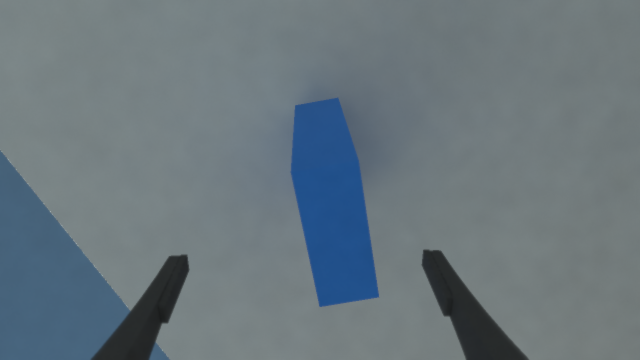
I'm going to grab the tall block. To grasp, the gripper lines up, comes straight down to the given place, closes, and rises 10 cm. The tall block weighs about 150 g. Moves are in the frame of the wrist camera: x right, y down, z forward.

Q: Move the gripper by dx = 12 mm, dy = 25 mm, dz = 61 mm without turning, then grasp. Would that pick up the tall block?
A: No

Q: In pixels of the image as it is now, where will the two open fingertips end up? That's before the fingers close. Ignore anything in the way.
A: [251, 291] and [418, 287]

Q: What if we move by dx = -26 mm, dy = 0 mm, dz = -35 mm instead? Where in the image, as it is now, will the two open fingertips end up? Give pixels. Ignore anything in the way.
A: [51, 285] and [354, 279]

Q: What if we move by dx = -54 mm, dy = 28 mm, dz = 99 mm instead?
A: [141, 279] and [285, 276]

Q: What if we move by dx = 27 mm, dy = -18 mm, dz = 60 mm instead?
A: [284, 199] and [451, 196]

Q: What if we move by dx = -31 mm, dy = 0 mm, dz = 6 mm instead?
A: [104, 258] and [331, 254]
